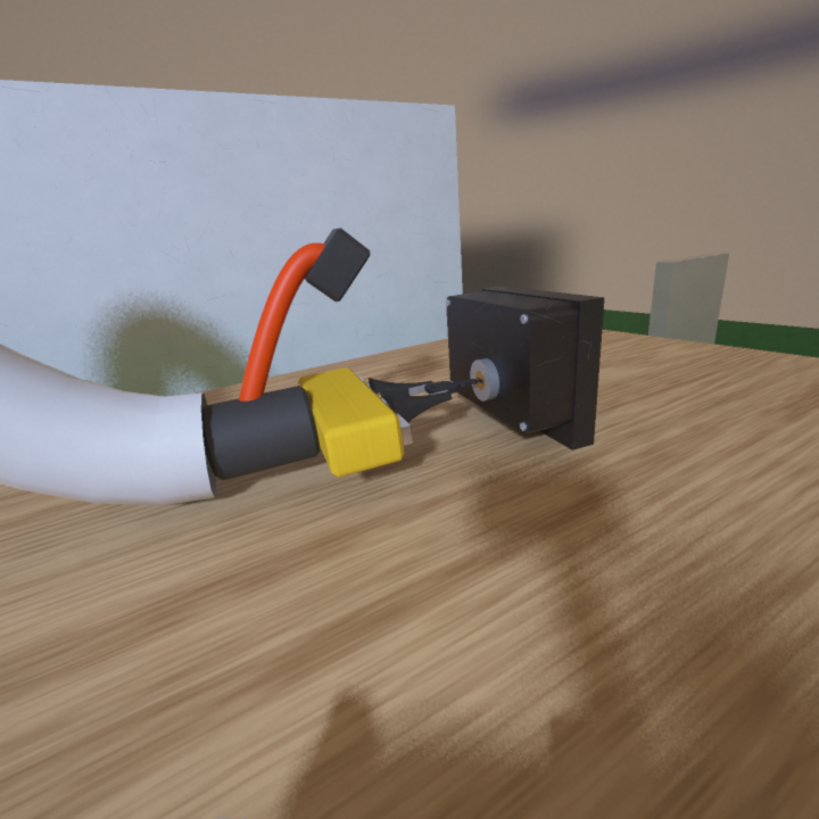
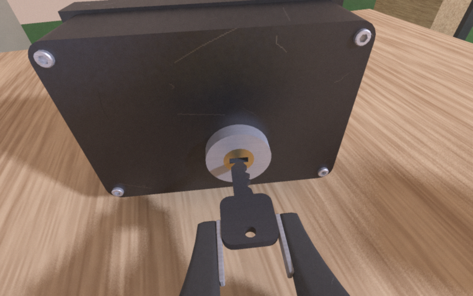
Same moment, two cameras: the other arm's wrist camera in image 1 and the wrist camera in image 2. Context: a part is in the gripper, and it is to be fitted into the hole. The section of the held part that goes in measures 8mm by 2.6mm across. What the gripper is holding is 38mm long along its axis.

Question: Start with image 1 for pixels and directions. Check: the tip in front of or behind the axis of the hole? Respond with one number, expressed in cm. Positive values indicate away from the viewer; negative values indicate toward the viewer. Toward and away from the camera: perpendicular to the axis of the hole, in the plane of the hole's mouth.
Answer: 0.0
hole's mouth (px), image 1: x=480, y=380
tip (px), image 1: x=477, y=381
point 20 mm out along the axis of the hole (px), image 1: x=454, y=385
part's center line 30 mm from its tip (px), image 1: x=438, y=388
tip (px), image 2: x=239, y=163
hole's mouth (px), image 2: x=238, y=160
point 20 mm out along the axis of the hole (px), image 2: x=244, y=195
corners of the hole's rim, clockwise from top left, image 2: x=229, y=158, x=248, y=156, x=248, y=161, x=229, y=163
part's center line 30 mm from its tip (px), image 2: x=248, y=223
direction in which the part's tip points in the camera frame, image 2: [-0.10, -0.66, 0.74]
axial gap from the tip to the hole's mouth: 0.2 cm
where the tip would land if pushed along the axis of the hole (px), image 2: x=238, y=160
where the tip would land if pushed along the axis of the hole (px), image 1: x=480, y=380
